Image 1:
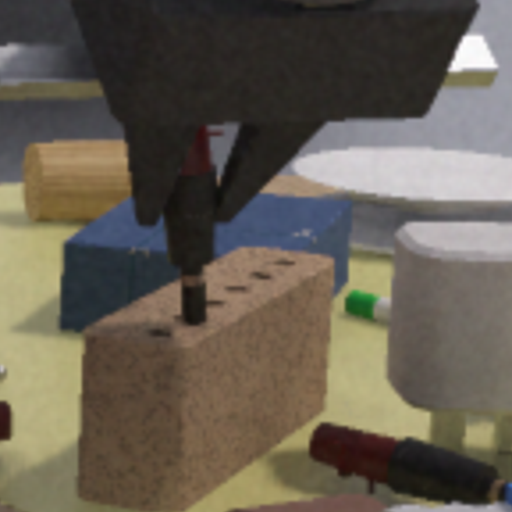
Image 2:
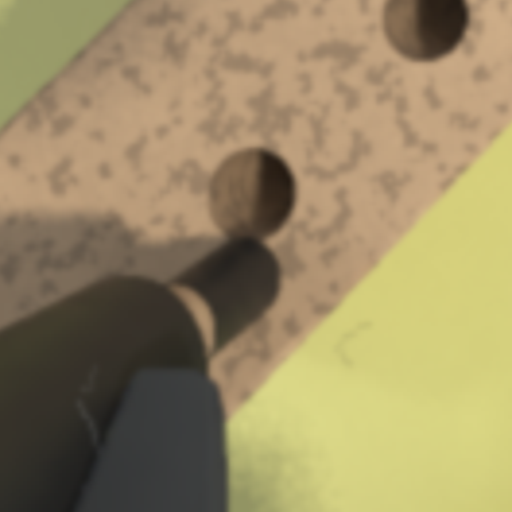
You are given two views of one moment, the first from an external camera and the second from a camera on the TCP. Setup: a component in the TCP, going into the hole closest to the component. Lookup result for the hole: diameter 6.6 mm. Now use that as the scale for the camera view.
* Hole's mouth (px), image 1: (185, 317)
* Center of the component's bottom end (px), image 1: (195, 321)
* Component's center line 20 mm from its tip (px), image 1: (190, 240)
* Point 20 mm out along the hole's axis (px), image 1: (189, 235)
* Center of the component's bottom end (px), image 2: (245, 277)
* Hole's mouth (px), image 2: (251, 194)
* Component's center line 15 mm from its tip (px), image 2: (127, 367)
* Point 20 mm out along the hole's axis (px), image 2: (133, 280)
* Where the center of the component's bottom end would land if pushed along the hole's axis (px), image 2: (248, 274)
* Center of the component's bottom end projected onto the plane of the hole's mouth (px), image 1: (194, 323)
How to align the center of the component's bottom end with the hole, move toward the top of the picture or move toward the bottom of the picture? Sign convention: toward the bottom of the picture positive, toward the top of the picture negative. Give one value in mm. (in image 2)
-5.5
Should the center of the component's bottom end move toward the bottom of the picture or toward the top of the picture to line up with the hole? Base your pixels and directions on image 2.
Up
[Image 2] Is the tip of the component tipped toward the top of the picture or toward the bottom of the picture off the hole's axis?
Up
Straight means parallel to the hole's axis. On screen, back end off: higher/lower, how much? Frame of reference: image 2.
Lower, 3.2°
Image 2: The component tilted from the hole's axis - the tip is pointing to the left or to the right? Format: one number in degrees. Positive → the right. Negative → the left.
7.7
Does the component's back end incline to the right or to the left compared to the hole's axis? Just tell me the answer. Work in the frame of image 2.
Left
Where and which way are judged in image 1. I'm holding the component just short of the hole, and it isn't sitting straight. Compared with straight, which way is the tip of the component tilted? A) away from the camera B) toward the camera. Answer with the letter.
A
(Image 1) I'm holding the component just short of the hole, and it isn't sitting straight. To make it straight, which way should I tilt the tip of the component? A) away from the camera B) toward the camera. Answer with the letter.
B
